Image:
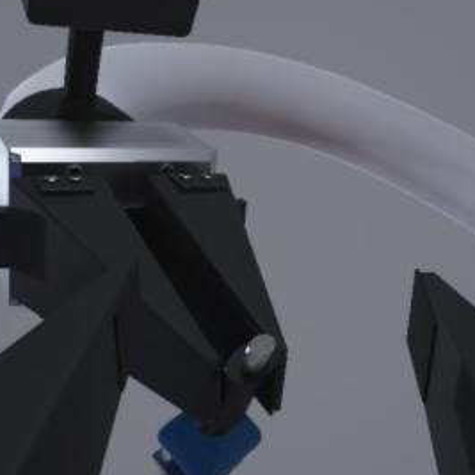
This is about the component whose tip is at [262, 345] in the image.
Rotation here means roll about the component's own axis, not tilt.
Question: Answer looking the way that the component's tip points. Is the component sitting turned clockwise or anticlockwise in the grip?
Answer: Clockwise
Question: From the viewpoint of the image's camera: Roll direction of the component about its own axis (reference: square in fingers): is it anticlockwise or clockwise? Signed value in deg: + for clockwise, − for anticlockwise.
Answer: -27.1
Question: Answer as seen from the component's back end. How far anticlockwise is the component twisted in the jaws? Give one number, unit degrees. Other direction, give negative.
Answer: -27.1
